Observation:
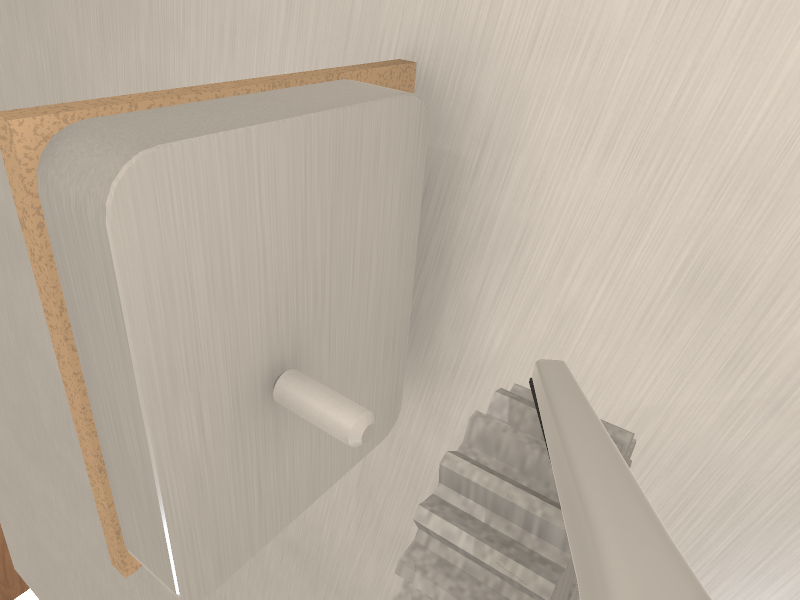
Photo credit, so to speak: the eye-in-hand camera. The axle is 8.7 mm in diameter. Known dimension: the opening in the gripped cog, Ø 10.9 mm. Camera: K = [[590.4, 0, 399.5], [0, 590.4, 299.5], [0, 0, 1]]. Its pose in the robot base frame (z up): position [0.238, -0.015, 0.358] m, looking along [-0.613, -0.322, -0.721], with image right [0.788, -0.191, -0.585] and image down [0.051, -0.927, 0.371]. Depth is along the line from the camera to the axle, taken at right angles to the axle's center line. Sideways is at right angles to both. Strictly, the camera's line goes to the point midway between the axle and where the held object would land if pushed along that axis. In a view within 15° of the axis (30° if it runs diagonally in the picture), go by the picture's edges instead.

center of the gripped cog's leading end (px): (467, 506)
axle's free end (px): (368, 433)
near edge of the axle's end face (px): (364, 430)
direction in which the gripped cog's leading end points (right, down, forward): [-0.81, -0.31, 0.49]
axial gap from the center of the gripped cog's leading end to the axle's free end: 27.0 mm
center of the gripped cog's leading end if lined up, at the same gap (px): (477, 496)
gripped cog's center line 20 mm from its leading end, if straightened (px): (567, 566)

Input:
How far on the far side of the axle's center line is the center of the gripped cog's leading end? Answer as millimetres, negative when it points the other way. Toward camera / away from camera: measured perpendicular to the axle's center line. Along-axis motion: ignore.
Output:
-2.9

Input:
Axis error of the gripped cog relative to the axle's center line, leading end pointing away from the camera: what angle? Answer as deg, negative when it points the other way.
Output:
1

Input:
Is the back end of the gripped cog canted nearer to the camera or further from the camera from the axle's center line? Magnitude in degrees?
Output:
nearer, 1 deg

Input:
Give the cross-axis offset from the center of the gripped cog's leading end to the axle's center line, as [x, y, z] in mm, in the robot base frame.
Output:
[-0.2, -0.5, -3.8]

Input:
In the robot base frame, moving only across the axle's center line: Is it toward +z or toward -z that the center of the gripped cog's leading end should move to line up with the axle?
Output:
-z

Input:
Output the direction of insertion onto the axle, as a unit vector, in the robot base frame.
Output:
[-0.95, 0.32, 0.00]

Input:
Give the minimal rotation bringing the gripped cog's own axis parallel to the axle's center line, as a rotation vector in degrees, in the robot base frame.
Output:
[0, 0, -2]

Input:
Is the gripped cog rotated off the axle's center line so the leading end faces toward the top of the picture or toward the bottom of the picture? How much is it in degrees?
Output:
down, 1 deg

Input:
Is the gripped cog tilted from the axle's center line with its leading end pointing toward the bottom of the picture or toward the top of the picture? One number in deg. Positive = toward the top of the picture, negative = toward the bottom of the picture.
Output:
-1

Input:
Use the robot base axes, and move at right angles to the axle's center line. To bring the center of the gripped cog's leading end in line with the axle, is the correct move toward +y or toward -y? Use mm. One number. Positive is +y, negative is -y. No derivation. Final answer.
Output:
-0.5
